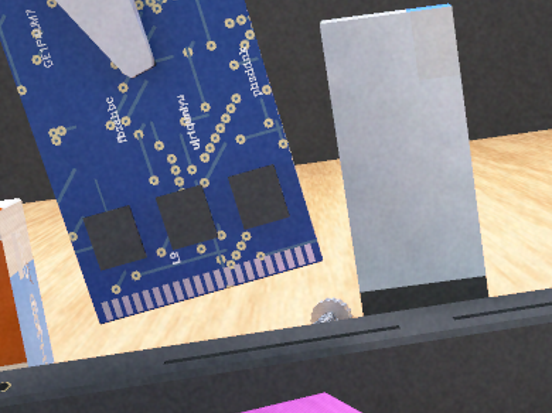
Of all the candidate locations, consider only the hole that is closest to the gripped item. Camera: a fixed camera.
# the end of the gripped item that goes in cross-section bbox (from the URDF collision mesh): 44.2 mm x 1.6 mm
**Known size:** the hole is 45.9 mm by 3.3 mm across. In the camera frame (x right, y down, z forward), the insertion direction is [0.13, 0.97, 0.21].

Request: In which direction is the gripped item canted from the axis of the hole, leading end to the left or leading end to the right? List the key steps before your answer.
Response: Leading end at x=212, y=292
30 mm back along its center line: x=162, y=140
If it were straight, that would be at x=185, y=135
The difference has a component of 22.9 px to the left
At about 5.47 px/mm, that's 22.9 / 5.47 = 4.2 mm
Its rear end leans asin(4.2 / 30) = 8° that way, so its leading end points to the right
Answer: Right

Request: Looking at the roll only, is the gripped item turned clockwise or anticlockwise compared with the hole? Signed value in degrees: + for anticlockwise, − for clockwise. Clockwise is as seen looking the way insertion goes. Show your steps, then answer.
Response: Across its leading end, its midline runs from x=102, y=323 to x=321, y=261
Matched to the hole, that would run from x=101, y=324 to x=321, y=260
So it's rolled about 2° clockwise
Answer: -2

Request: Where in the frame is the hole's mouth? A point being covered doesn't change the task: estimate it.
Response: x=282, y=344

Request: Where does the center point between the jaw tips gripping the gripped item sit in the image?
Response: x=145, y=72

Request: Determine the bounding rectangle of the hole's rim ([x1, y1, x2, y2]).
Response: [163, 325, 400, 364]

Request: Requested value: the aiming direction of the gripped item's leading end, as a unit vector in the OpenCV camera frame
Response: [0.26, 0.94, 0.23]

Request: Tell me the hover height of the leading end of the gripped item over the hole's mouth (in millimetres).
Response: 12.1 mm

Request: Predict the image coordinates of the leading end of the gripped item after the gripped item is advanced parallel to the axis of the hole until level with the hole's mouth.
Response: x=223, y=353

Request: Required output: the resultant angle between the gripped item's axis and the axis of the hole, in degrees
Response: 8°
